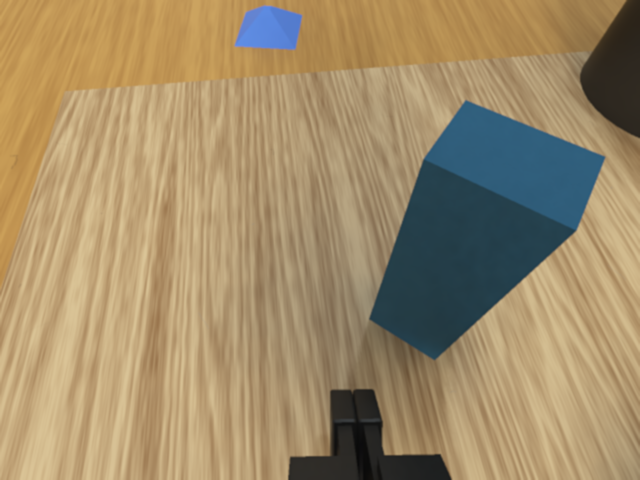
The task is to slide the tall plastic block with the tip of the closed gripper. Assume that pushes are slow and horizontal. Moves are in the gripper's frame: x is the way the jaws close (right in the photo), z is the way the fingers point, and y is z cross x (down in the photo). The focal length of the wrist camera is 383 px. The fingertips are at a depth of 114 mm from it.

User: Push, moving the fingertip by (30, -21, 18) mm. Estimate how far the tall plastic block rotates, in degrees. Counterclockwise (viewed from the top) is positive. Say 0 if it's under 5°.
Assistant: 35

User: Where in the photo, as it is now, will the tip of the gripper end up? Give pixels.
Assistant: (436, 334)
